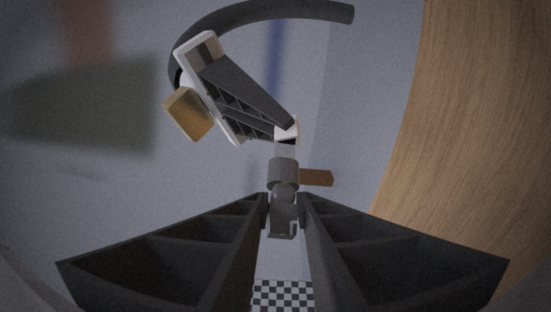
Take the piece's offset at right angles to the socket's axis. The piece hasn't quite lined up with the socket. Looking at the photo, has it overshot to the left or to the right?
It has overshot to the left.

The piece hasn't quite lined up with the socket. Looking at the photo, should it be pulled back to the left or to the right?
It should be pulled back to the right.

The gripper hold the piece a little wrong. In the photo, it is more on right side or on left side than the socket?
Left side

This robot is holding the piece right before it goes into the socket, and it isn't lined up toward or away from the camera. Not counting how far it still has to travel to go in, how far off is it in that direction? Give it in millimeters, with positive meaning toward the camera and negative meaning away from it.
+6.4 mm

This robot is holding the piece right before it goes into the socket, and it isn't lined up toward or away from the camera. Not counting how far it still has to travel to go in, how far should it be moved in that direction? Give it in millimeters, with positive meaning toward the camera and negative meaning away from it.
-6.4 mm

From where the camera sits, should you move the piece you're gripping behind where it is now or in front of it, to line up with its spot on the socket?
Behind

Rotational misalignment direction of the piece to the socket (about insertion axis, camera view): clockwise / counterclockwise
clockwise

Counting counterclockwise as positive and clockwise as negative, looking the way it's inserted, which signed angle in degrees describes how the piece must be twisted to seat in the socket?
27°

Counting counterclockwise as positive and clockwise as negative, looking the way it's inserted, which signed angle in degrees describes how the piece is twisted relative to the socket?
-27°
